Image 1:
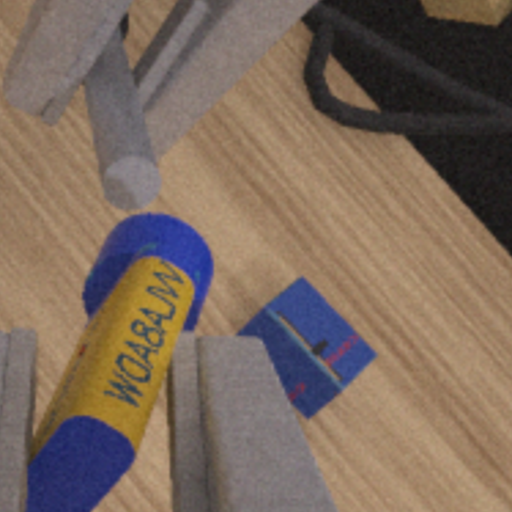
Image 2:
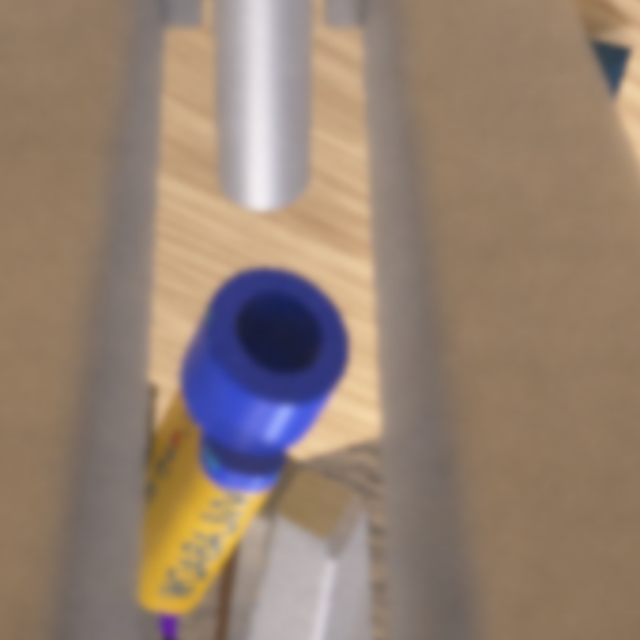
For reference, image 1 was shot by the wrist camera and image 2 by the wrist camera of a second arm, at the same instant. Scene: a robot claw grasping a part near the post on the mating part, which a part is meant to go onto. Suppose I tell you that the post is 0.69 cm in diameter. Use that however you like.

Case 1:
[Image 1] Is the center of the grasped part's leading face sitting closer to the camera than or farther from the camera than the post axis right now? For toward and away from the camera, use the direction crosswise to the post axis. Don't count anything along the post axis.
farther
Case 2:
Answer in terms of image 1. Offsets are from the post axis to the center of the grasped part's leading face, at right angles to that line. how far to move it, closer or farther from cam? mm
closer, 0.9 mm
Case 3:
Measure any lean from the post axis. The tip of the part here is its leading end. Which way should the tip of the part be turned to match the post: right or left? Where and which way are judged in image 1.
Left
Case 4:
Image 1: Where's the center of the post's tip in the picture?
(131, 184)
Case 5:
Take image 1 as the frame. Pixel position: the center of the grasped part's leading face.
(158, 261)
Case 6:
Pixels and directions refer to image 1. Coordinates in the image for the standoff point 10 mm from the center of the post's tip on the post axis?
(141, 227)
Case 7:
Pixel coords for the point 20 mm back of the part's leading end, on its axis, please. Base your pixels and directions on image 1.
(110, 377)
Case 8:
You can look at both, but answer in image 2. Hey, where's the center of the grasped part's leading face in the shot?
(279, 332)
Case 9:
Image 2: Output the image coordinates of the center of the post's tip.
(263, 176)
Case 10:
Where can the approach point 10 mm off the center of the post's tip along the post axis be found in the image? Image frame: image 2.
(263, 276)
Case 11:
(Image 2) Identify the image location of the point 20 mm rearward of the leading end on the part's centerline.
(212, 451)
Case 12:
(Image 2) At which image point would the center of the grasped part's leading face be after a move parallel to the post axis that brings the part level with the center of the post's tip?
(280, 175)
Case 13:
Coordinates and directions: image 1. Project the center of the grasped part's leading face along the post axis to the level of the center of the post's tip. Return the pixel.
(140, 189)
